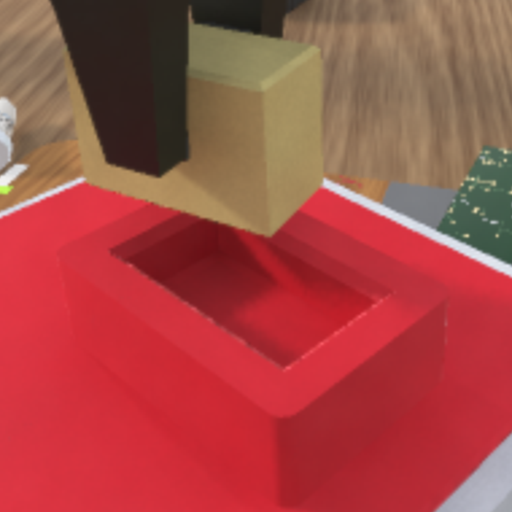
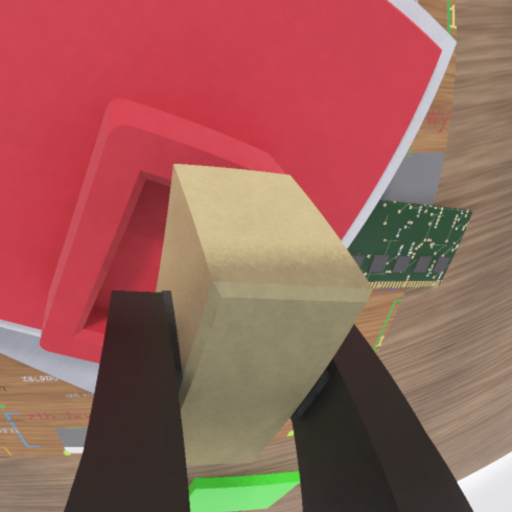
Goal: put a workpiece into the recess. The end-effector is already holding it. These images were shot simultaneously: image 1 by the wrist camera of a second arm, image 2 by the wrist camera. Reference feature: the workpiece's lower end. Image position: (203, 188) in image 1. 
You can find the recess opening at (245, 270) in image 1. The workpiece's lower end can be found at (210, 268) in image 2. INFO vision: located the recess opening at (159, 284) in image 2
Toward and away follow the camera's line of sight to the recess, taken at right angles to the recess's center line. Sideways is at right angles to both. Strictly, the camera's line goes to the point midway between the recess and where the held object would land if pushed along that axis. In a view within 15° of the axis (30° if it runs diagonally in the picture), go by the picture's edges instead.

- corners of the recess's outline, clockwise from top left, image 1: (122, 250), (215, 202), (378, 292), (284, 358)
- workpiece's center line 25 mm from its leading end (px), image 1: (191, 53)
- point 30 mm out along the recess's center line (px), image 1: (234, 108)
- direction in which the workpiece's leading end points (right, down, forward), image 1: [0.01, 0.87, 0.49]
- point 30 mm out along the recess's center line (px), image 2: (171, 414)
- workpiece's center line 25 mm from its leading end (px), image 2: (242, 396)
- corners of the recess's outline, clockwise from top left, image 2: (147, 183), (250, 219), (164, 354), (82, 335)
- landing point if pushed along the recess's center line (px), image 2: (200, 237)
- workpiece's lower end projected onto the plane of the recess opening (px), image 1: (208, 232)
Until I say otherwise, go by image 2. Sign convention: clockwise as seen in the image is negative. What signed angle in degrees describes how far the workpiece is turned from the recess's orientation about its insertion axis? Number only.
16
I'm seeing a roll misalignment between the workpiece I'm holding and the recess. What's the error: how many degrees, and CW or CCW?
16° CCW
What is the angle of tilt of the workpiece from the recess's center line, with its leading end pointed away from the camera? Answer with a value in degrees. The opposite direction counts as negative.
0
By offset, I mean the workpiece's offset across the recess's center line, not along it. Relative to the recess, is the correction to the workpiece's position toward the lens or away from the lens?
Away from the lens
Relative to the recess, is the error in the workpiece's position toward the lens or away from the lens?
Toward the lens
